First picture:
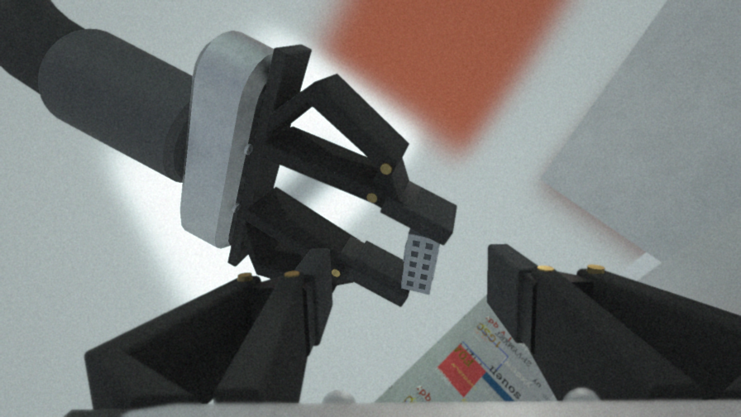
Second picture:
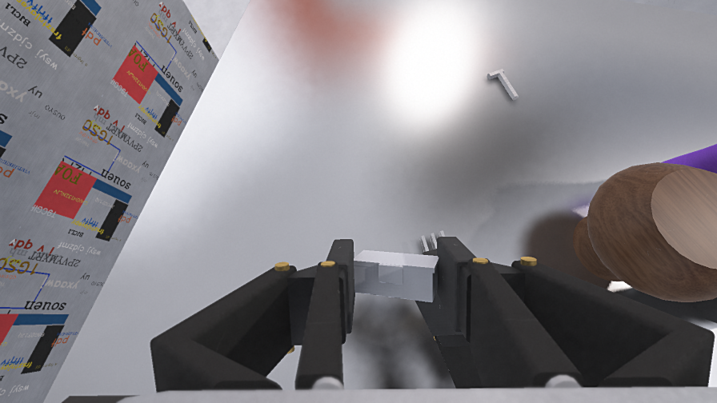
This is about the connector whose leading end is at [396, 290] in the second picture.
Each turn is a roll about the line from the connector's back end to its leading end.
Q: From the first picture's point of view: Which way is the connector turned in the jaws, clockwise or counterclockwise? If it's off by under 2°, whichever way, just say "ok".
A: Counterclockwise

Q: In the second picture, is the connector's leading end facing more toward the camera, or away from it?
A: Away
